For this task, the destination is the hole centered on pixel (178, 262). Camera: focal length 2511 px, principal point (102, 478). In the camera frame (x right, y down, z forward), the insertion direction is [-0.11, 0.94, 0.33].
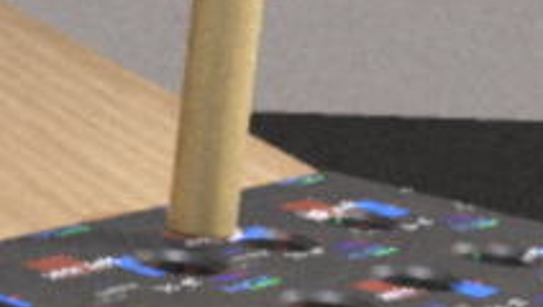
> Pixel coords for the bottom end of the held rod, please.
(200, 234)
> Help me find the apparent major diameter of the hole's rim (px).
82
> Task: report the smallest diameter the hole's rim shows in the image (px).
20
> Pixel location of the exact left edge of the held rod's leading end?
(169, 230)
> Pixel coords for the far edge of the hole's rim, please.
(180, 252)
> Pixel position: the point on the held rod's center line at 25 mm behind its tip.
(212, 125)
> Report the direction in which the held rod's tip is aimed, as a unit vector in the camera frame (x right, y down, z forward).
[-0.11, 0.97, 0.23]
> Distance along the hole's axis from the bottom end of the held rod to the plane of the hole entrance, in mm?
3 mm
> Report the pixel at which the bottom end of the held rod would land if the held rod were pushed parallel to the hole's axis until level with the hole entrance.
(198, 244)
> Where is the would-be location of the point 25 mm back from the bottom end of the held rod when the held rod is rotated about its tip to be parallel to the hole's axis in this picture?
(213, 127)
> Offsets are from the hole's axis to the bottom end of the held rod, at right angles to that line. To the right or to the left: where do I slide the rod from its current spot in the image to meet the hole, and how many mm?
To the left, 4 mm
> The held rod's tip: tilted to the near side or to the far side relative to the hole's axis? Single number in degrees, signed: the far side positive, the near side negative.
-5
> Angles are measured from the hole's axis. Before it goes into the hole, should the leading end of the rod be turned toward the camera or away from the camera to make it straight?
away
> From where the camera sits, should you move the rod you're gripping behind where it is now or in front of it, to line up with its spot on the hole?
In front
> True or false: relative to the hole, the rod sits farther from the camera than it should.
True
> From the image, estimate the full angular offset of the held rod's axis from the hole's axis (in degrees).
6
